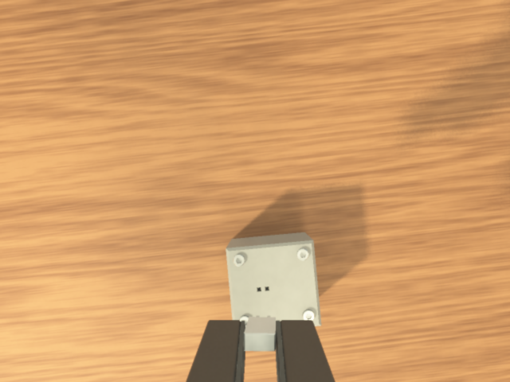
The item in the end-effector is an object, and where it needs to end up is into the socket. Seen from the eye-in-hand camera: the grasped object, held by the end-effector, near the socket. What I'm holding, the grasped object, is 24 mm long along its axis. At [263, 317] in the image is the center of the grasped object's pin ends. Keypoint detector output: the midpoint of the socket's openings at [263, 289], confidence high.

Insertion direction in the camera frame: [0.00, 0.01, 1.00]
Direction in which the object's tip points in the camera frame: [0.05, 0.08, 1.00]

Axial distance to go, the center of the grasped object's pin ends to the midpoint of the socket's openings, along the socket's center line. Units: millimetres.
Unclear from nearly end-on: probably 31 to 49 mm. A look from the side would help.
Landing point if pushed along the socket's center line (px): [262, 283]

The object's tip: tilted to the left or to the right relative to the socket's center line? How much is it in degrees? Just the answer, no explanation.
3° right

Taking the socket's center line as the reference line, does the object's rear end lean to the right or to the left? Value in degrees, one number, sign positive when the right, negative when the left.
-3

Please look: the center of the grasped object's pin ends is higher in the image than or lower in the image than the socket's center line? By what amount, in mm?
2.6 mm higher

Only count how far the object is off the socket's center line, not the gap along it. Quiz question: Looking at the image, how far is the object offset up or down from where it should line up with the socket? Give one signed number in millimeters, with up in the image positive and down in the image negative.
+2.6 mm

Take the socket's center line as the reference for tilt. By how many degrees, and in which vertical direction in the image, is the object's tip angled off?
4° down

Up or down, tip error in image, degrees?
Down 4°
